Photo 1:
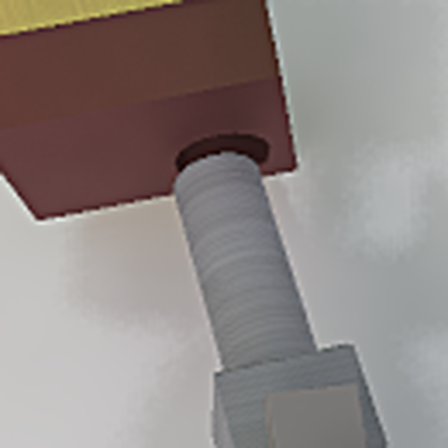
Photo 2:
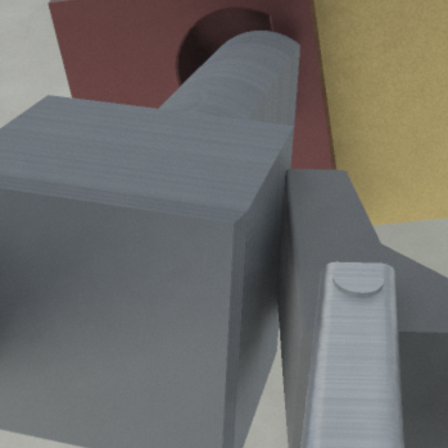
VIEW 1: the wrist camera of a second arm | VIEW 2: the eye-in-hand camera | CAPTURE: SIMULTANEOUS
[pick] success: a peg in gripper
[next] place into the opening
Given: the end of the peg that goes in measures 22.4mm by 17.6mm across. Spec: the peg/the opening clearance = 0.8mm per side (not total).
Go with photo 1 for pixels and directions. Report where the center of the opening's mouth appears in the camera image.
(223, 158)
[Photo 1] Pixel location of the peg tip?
(216, 181)
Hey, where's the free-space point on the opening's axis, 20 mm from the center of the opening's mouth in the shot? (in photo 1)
(236, 229)
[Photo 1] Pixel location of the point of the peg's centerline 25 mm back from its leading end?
(241, 262)
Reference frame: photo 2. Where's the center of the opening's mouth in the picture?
(239, 68)
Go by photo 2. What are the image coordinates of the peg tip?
(263, 88)
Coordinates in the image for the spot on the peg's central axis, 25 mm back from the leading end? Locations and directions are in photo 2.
(231, 132)
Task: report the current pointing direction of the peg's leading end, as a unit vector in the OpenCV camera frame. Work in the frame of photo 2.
[0.25, -0.32, 0.91]
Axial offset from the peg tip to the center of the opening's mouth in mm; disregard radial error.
4 mm
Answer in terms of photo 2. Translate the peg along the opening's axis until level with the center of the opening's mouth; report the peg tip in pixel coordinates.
(264, 80)
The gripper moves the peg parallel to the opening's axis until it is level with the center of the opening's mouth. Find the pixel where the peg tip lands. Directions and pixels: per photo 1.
(214, 168)
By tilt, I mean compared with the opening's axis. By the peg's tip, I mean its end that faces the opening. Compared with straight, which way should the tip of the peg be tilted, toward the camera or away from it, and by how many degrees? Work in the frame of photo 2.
Toward the camera, 4°
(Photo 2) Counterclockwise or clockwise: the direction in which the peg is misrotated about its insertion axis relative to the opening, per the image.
clockwise
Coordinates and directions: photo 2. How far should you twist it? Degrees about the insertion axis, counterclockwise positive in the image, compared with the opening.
+11
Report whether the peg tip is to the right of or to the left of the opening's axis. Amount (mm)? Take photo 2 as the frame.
5 mm right
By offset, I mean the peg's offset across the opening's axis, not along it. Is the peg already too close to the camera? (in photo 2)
No
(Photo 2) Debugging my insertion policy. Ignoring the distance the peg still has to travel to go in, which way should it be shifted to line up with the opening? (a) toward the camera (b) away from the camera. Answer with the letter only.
a
